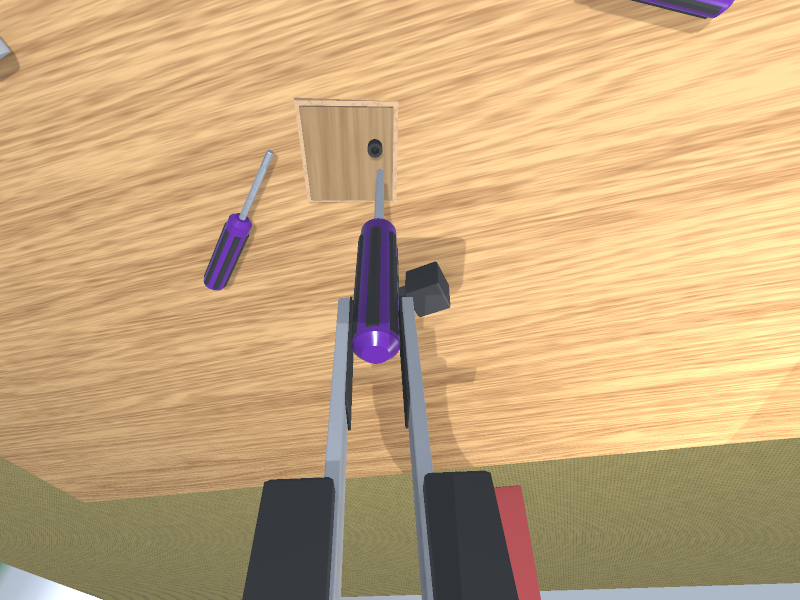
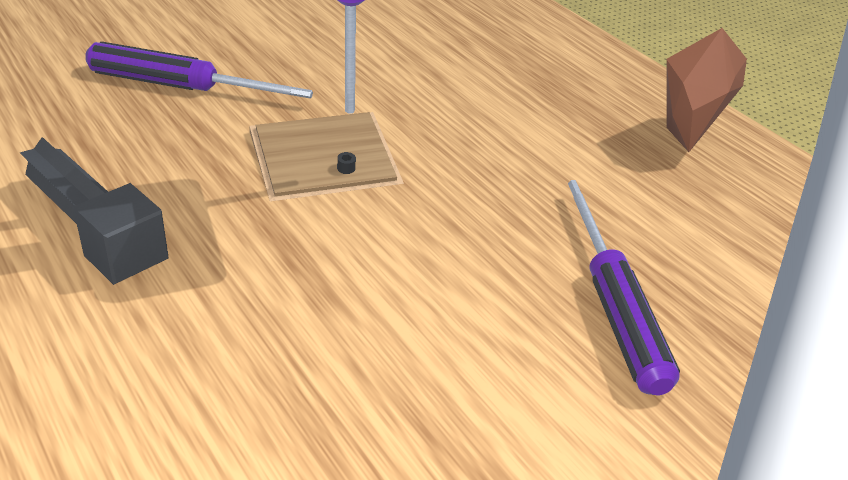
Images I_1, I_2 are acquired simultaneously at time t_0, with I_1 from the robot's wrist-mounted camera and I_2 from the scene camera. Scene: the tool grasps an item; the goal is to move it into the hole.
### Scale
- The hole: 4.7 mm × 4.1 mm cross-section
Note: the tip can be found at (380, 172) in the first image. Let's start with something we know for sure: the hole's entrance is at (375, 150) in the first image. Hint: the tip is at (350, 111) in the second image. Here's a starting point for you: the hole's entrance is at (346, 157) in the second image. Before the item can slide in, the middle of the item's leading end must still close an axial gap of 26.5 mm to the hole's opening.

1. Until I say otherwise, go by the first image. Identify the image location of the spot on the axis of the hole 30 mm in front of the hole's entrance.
(374, 175)
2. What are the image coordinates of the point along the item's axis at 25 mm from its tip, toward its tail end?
(379, 197)
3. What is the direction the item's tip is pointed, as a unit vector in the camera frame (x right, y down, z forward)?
[-0.02, -0.69, 0.73]
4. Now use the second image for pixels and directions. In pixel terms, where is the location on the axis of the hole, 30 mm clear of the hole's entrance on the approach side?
(348, 100)
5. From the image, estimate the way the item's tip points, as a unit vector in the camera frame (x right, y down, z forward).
[-0.05, 0.74, 0.67]
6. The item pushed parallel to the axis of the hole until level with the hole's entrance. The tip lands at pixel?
(348, 161)
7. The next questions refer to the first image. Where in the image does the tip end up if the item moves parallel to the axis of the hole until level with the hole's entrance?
(379, 150)
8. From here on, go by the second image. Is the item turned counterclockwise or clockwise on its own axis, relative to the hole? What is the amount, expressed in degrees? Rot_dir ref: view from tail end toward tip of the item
Unclear from this view: somewhere between 11 deg clockwise and 20 deg counterclockwise. A closer look or another angle would help.
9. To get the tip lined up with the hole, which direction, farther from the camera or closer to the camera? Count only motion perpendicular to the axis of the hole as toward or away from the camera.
Farther
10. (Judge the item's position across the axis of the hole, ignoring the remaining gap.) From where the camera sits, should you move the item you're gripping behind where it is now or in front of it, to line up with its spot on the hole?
Behind
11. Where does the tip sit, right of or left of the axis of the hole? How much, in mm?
0.8 mm right
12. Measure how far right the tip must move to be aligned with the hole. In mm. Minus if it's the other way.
-0.8
